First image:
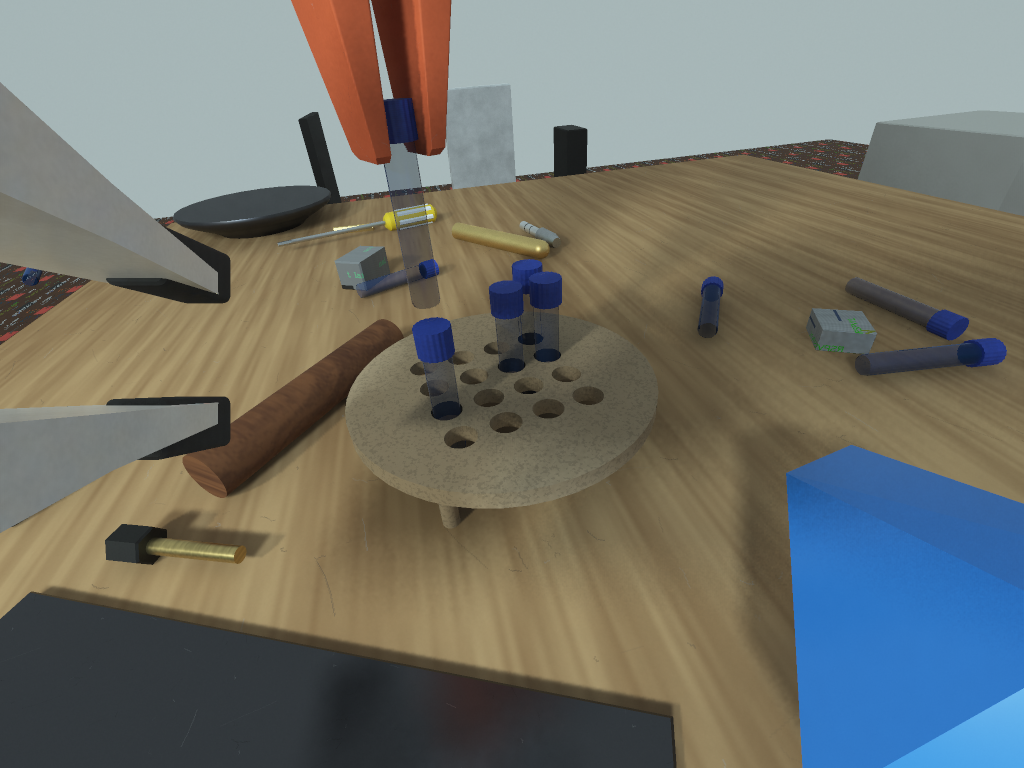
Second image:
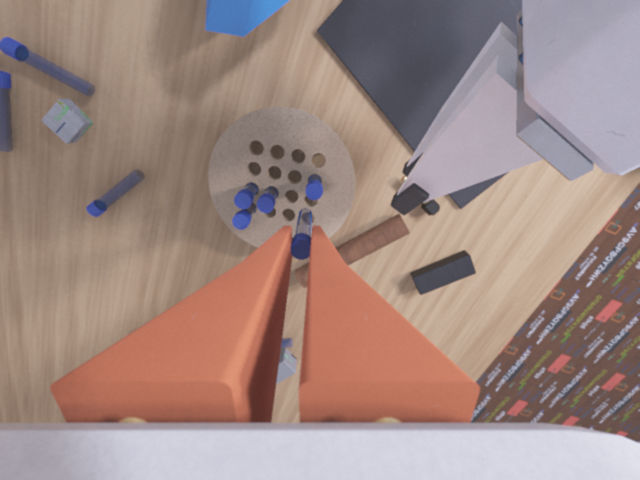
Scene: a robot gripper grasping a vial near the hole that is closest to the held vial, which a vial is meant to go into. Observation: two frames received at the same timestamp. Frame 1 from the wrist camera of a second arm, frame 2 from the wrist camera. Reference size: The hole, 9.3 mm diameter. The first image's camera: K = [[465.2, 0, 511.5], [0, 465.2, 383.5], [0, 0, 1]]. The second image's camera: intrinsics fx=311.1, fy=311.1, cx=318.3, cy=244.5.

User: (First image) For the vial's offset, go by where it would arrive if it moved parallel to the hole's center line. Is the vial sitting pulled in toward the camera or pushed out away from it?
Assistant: Pushed out away from the camera, 1.3 mm.

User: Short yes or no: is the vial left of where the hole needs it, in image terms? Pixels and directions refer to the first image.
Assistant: No

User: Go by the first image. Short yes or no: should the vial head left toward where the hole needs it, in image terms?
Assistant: Yes
